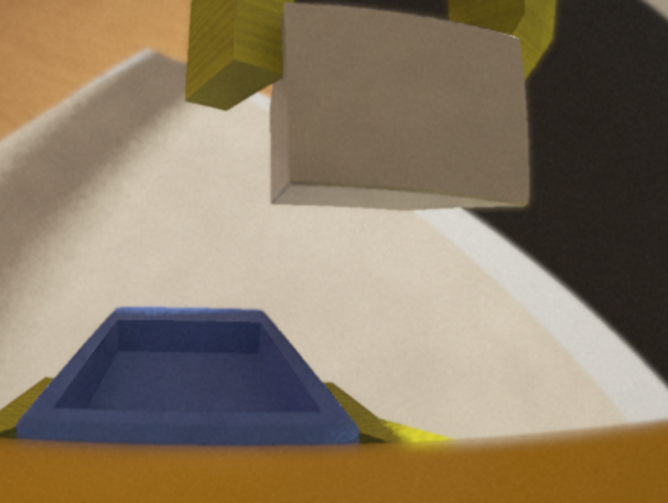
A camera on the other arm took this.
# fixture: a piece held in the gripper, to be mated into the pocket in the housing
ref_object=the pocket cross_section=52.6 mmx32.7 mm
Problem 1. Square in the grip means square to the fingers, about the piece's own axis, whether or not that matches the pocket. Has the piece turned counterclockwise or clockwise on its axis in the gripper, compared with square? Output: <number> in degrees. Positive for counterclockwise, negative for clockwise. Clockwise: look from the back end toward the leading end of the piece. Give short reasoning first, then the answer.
Across its leading end, its midline runs from [279, 198] to [448, 208]
Square in the fingers, that would run from [291, 195] to [428, 208]
So it's rolled about 26° clockwise
Answer: -26
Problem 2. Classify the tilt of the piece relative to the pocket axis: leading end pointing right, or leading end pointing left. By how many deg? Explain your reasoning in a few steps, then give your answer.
Leading end at [367, 201]
20 mm back along its center line: [365, 90]
If it were straight, that would be at [369, 90]
The difference has a component of 3.9 px left
At about 5.66 px/mm, that's 3.9 / 5.66 = 0.7 mm
Its back end leans asin(0.7 / 20) = 2° that way, so its leading end points right
Answer: 2° right
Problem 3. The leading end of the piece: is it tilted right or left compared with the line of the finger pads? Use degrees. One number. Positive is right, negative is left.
9
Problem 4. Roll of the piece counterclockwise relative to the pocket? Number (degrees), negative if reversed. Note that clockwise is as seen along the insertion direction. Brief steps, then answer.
Across its leading end, its midline runs from [279, 198] to [448, 208]
Matched to the pocket, that would run from [280, 197] to [444, 208]
So it's rolled about 7° clockwise
Answer: -7
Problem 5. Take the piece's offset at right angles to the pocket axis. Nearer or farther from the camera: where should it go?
nearer
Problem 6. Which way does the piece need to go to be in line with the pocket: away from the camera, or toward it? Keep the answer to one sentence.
It needs to go toward the camera.
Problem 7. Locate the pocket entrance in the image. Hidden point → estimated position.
[188, 351]
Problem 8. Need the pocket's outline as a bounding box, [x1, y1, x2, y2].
[52, 319, 322, 412]
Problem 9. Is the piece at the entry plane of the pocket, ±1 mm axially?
no
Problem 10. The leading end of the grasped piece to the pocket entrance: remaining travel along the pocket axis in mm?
27.2 mm
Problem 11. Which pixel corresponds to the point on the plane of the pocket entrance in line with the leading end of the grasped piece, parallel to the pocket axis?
[355, 355]
